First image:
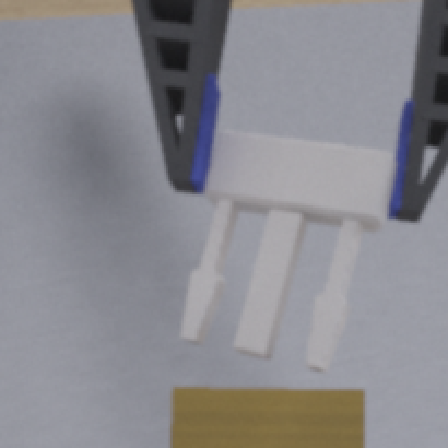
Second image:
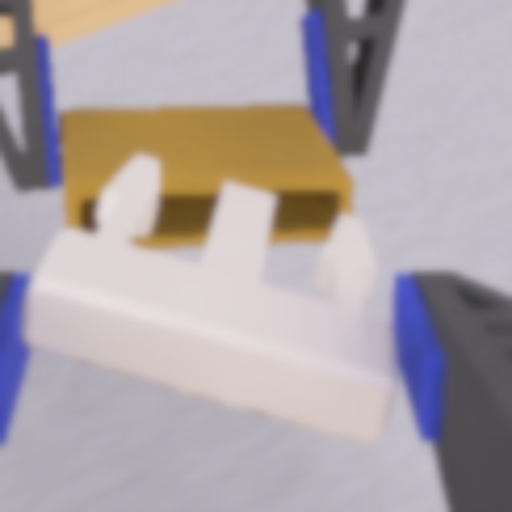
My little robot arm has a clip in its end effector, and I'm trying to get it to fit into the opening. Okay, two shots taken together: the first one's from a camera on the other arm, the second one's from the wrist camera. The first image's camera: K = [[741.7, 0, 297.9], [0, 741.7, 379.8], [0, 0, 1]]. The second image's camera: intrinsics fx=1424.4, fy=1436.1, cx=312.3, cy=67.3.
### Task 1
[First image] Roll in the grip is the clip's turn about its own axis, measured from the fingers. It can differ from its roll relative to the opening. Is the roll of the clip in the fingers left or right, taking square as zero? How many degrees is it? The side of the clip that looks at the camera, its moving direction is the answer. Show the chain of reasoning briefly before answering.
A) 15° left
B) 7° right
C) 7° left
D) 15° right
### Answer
Across its leading end, its midline runs from (184, 339) to (324, 370)
Square in the fingers, that would run from (178, 336) to (326, 373)
So it's rolled about 15° left
Answer: A
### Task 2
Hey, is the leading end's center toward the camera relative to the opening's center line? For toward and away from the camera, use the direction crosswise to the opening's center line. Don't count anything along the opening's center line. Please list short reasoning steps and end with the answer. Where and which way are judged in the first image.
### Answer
The first image: leading end at (252, 354), opening at (269, 390)
The second image: leading end at (245, 203), opening at (212, 214)
Let g be the gap along the axis, d the offset away from the first image's camera, and s the offset to the right in the first image
s ≈ -3.5 mm
In the first image it looks 6.9 mm out along the axis: 1.0 g - 0.09 d = 6.9
In the second image it looks 0.2 mm out along the axis: 0.38 g + 0.89 d - 0.24 s = 0.2
Solving: g = 6.6 mm, d = -3.5 mm
Answer: yes
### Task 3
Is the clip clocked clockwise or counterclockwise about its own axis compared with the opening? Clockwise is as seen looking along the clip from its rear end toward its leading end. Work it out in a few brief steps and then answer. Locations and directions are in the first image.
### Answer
Across its leading end, its midline runs from (184, 339) to (324, 370)
Matched to the opening, that would run from (178, 336) to (326, 373)
So it's rolled about 14° clockwise
Answer: clockwise
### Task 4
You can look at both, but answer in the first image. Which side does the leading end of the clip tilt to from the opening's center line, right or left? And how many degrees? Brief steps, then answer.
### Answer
Leading end at (252, 354)
30 mm back along its center line: (290, 210)
If it were straight, that would be at (255, 206)
The difference has a component of 35.2 px right
At about 5.01 px/mm, that's 35.2 / 5.01 = 7.0 mm
Its rear end leans asin(7.0 / 30) = 13° that way, so its leading end points left
Answer: left, 13°
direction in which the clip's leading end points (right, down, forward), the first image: [-0.25, 0.96, -0.10]
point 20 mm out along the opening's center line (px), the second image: (234, 277)
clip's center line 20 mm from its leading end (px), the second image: (230, 268)
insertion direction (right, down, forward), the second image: [-0.19, -0.27, 0.94]
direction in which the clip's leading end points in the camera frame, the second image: [0.04, -0.27, 0.96]
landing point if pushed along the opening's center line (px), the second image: (238, 185)
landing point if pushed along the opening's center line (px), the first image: (251, 388)
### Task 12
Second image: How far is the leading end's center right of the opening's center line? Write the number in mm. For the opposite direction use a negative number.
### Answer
4.4
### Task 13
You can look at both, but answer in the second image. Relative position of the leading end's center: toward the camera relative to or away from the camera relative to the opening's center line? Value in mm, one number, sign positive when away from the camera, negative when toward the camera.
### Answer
-2.4
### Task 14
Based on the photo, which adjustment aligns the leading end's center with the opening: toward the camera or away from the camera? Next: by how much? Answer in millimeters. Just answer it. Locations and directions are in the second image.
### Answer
away, 2.4 mm
